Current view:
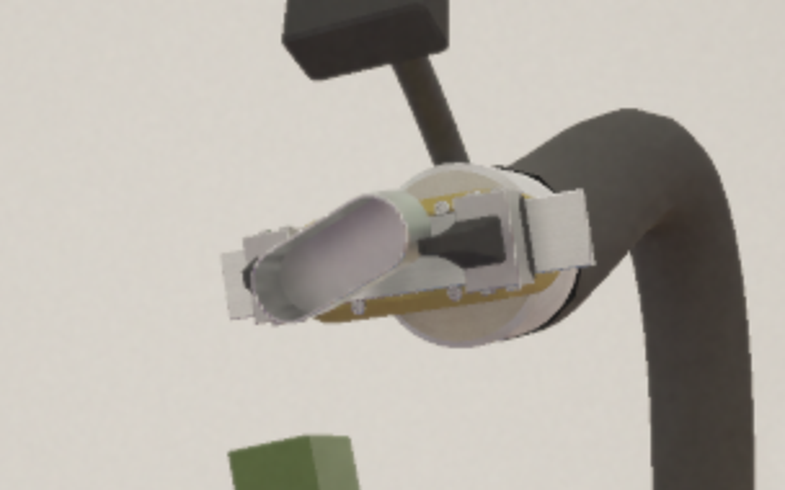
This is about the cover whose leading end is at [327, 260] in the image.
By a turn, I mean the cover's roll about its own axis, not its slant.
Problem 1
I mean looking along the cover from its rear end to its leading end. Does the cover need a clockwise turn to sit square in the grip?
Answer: no
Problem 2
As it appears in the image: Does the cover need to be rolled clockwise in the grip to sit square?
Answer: yes
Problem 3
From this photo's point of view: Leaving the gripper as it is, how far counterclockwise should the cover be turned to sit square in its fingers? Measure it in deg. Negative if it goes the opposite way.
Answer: -19
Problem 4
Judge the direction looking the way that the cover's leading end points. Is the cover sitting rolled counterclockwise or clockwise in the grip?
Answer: clockwise
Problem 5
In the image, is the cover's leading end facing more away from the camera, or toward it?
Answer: toward
